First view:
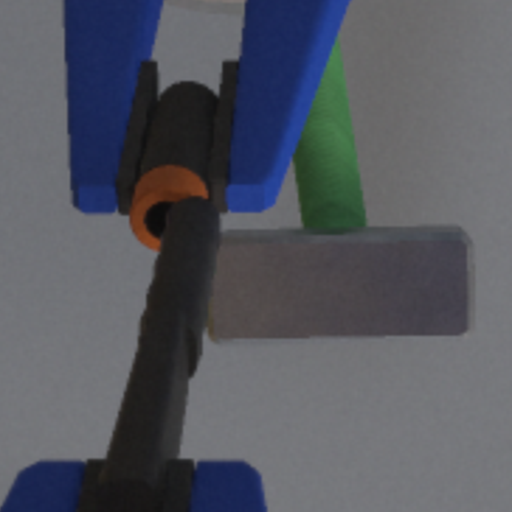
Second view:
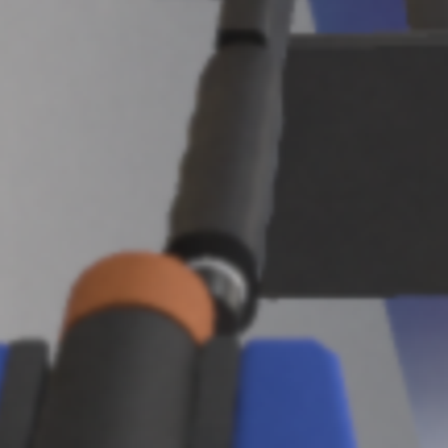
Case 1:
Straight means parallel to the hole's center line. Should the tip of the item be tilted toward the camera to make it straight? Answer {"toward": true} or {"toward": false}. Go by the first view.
{"toward": true}
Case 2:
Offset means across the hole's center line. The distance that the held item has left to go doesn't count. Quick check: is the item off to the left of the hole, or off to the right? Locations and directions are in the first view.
It's off to the right.
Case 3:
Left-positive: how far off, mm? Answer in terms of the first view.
-3.2 mm
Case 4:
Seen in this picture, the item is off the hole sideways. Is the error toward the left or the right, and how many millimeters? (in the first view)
Toward the right, 3.2 mm
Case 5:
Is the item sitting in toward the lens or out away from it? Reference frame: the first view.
in
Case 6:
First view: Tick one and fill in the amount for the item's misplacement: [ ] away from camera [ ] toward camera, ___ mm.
Toward camera, 1.8 mm
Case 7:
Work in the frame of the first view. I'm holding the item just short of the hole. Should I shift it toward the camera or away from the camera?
I should shift it away from the camera.
